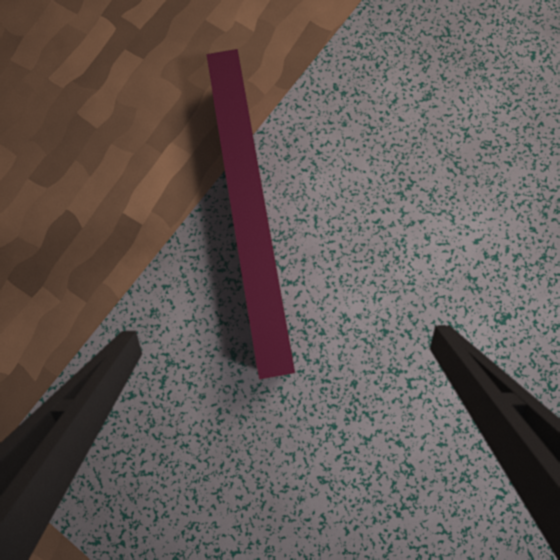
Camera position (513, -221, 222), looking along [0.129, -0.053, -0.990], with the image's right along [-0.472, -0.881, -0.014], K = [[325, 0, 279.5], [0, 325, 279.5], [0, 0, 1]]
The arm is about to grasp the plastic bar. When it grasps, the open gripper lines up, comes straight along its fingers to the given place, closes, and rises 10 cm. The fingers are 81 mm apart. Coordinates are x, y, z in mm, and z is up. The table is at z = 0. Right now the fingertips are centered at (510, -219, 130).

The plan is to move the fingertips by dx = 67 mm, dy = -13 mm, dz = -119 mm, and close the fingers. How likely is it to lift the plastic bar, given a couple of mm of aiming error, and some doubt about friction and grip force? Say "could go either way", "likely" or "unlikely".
likely

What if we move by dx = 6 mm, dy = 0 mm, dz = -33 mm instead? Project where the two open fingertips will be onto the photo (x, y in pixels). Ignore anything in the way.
(171, 324) and (385, 320)

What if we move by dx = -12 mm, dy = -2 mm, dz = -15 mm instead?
(182, 370) and (437, 366)

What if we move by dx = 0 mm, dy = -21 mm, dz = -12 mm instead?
(216, 308) and (473, 303)

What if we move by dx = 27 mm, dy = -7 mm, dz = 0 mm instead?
(123, 246) and (403, 240)

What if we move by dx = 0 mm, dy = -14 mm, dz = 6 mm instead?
(177, 318) and (487, 312)

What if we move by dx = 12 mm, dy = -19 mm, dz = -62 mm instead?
(223, 294) and (394, 290)
